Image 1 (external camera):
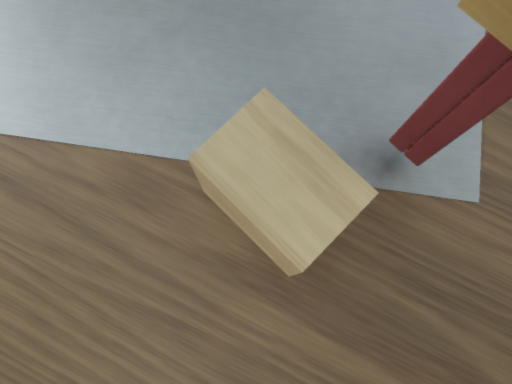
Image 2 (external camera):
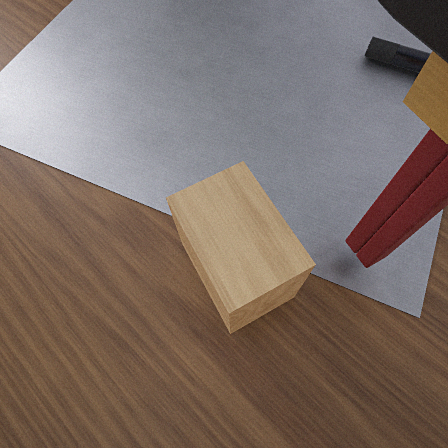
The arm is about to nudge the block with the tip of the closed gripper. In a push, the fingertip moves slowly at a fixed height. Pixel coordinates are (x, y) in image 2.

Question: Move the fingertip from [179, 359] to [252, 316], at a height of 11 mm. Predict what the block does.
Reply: It slides, and turns counterclockwise by about 25° (seen from above).
